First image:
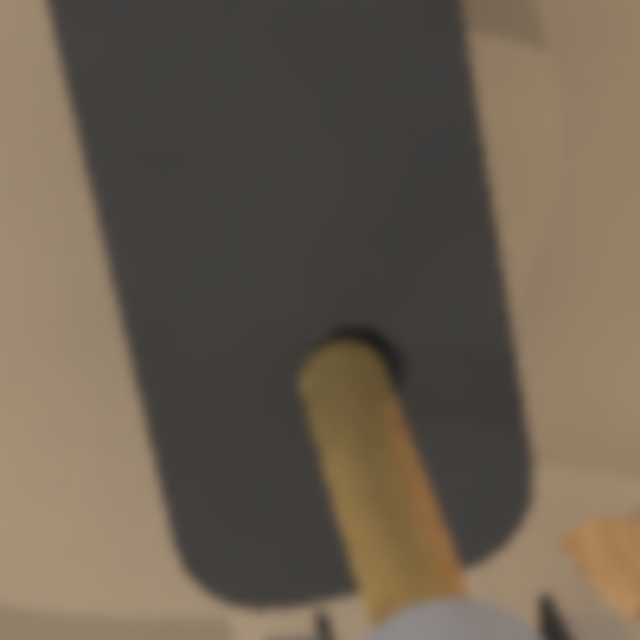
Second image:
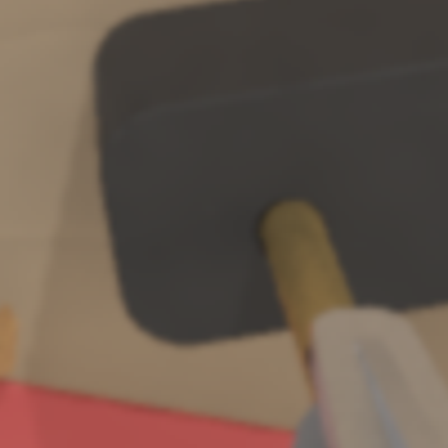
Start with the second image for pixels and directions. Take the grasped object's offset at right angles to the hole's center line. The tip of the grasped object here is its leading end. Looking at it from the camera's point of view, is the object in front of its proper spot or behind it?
front
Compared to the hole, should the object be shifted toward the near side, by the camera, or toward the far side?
Toward the far side, 1.4 mm.
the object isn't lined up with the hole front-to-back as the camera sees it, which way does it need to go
back, away from the camera
